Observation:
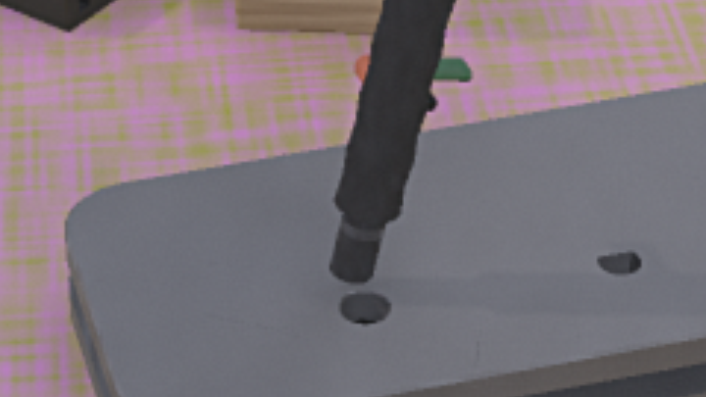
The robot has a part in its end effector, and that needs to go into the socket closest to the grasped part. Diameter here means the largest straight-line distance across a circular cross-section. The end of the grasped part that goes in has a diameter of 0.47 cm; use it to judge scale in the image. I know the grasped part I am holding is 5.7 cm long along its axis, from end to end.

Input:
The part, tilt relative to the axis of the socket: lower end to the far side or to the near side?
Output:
Near side
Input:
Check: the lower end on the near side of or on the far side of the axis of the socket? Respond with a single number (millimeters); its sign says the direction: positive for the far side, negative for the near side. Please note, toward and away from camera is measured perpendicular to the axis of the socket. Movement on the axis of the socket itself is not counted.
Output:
+2.8
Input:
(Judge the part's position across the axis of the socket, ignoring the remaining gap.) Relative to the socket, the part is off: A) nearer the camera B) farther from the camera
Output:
B
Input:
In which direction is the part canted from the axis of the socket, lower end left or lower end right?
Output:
Left
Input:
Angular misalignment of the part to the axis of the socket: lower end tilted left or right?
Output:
Left
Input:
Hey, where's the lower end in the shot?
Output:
(350, 272)
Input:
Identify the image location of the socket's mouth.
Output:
(364, 307)
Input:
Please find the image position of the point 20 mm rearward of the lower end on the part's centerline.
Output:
(392, 106)
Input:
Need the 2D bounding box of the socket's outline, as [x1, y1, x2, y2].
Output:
[339, 291, 390, 323]
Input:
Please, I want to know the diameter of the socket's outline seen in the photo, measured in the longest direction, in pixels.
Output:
51
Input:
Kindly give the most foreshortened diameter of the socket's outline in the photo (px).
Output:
32
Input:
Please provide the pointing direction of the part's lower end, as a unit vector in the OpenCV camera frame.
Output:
[-0.13, 0.81, 0.58]
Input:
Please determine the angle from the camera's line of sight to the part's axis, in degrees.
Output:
59
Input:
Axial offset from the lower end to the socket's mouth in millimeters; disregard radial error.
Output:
2.4 mm
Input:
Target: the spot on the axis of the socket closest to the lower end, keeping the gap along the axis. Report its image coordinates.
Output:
(365, 289)
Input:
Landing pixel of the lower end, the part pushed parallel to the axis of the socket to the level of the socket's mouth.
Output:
(350, 290)
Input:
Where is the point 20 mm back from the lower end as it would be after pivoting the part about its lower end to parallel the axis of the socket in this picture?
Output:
(355, 116)
